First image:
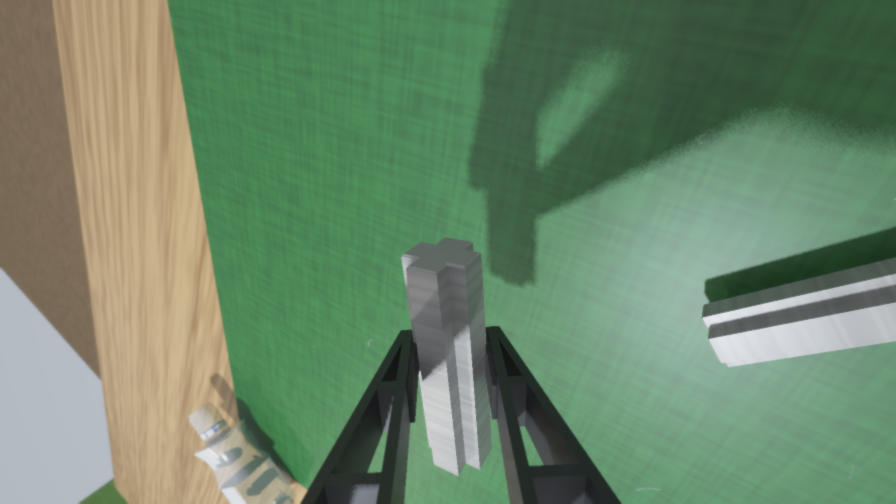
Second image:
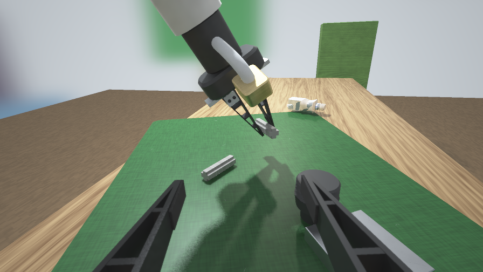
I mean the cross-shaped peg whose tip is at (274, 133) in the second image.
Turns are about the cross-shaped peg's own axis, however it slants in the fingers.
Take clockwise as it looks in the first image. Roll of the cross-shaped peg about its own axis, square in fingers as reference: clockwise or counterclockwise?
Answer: clockwise
